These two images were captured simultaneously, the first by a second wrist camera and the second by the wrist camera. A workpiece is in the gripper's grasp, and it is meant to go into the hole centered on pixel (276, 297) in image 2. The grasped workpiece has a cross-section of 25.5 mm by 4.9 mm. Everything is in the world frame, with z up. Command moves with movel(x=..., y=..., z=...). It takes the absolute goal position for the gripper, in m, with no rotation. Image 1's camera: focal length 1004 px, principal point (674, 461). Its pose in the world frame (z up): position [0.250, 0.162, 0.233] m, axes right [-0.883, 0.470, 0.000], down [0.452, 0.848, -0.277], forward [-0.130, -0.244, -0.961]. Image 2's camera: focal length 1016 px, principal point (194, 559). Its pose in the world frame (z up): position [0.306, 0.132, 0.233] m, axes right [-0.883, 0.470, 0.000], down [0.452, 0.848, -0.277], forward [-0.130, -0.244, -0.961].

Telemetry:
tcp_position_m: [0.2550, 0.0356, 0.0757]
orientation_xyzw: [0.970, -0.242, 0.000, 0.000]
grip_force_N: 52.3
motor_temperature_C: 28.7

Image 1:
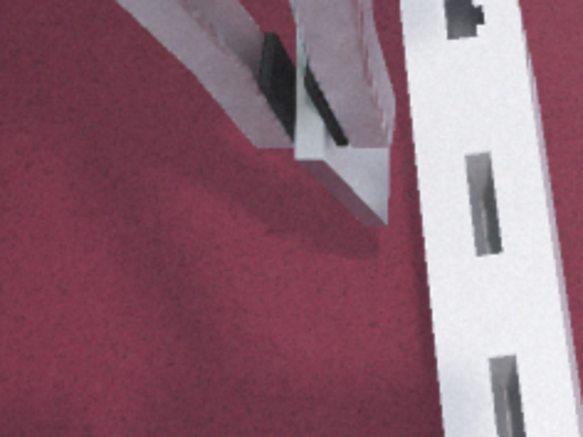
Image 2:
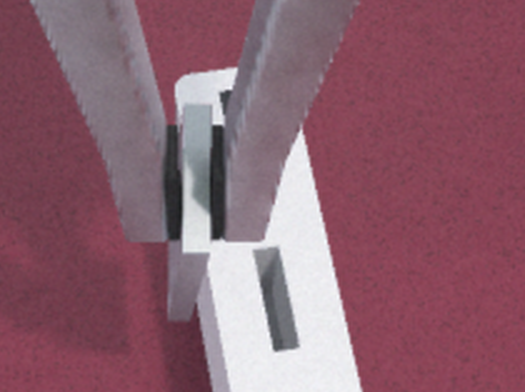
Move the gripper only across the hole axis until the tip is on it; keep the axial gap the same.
movel(x=0.2369, y=0.0487, z=0.0757)
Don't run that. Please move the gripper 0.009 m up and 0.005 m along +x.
movel(x=0.2600, y=0.0356, z=0.0847)
